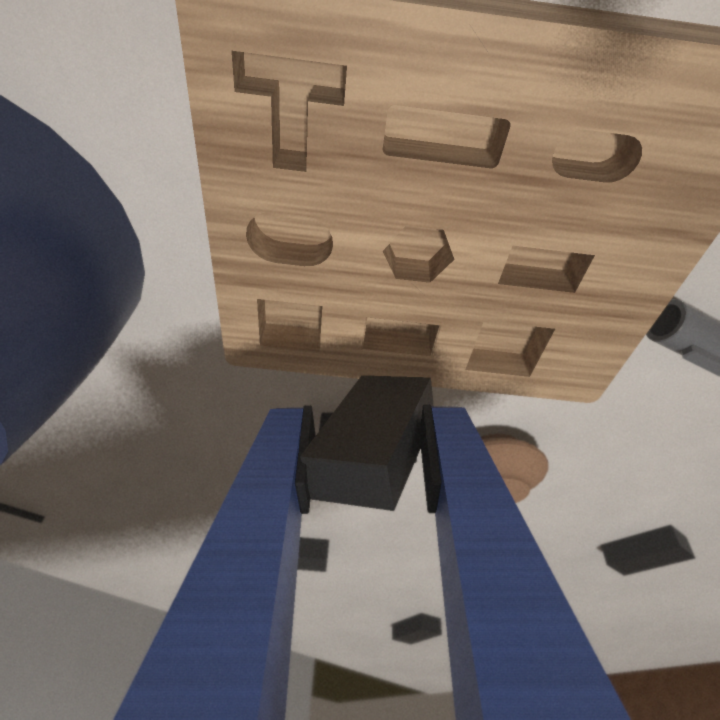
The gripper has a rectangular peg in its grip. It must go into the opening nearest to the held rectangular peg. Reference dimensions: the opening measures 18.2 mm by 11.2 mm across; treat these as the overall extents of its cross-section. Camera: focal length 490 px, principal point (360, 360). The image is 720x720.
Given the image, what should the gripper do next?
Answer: Swing the rectangular peg's tail end 17° right and 19° away from the camera, pivoting on its tip. Turn it 19° clockwise, as seen from its tail end. Move the rectangular peg 0.5 mm right and 4.3 mm towards the camera. Then slide it straight in.

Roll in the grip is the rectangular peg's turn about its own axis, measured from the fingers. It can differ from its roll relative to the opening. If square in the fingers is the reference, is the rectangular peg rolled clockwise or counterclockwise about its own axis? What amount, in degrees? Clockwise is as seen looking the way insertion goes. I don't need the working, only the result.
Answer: counterclockwise, 8°

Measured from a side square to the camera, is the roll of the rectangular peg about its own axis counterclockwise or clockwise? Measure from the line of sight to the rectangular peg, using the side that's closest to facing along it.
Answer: counterclockwise
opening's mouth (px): (399, 338)
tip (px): (398, 394)
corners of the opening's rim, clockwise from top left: (367, 318), (439, 326), (430, 357), (362, 349)
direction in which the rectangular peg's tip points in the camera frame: [0.35, -0.43, 0.83]
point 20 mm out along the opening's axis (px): (400, 398)
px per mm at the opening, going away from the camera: 2.8
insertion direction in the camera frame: [0.05, -0.72, 0.69]
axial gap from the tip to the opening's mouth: 15.1 mm
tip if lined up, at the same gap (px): (400, 382)
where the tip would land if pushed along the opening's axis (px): (397, 350)
